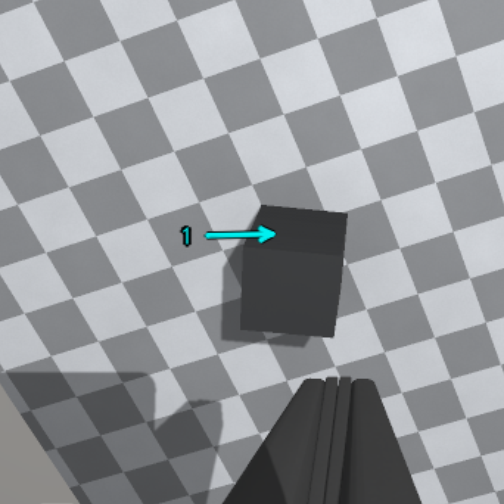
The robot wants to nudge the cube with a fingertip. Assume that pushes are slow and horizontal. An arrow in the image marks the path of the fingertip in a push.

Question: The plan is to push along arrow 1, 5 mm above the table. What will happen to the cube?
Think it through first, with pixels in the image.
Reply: The push goes from [207, 235] to [272, 233].
In the image, it goes mostly right.
The center of mass is at [296, 268]. Projected to the push's height, it's at [300, 253].
The push's line passes above the center of mass.
Pushing right, above the center of mass, turns it clockwise.
Answer: It slides, and turns clockwise by about 10° (seen from above).
